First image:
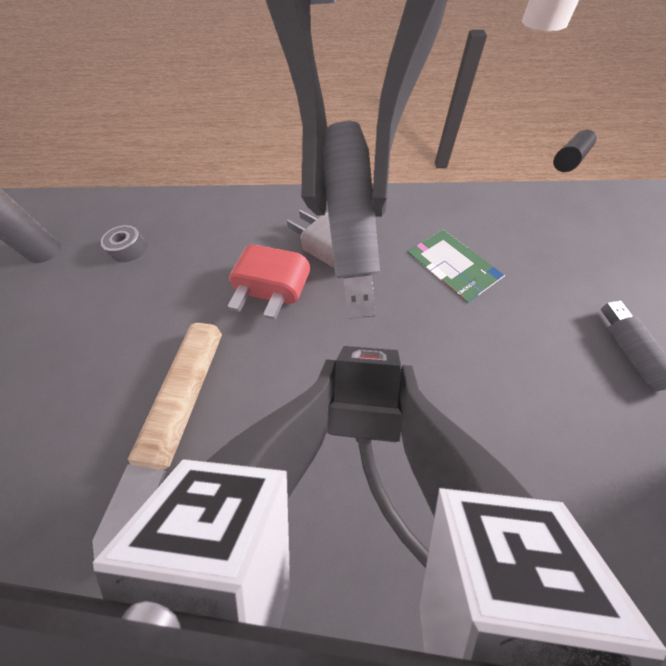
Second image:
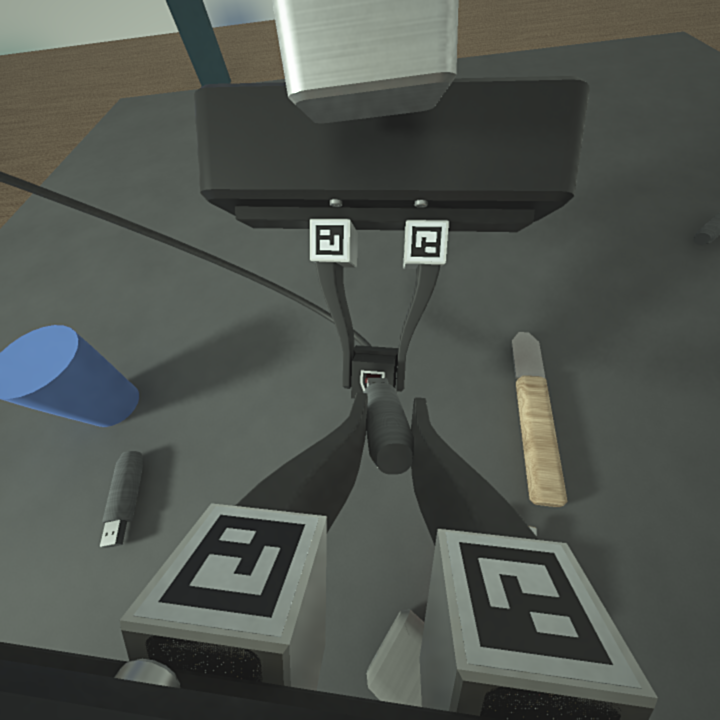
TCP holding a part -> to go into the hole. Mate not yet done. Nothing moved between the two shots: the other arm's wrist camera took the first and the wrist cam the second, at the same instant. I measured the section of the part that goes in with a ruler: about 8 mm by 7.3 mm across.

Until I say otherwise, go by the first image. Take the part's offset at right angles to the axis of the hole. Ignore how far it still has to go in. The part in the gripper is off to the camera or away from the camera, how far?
To the camera, 3 mm.
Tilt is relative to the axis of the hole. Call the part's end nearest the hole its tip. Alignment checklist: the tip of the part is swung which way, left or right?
right
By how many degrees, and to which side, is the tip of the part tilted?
9° to the right
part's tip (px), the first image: (362, 316)
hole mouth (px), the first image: (369, 354)
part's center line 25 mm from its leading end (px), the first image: (353, 229)
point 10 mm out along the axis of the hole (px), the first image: (371, 323)
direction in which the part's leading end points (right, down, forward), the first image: [0.12, 0.98, 0.18]
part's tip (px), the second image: (376, 386)
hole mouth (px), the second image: (372, 381)
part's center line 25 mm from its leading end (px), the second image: (383, 414)
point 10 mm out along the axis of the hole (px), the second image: (370, 390)
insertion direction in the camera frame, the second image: [0.10, -0.30, 0.95]
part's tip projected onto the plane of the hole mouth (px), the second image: (378, 375)
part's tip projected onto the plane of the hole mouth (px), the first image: (359, 356)
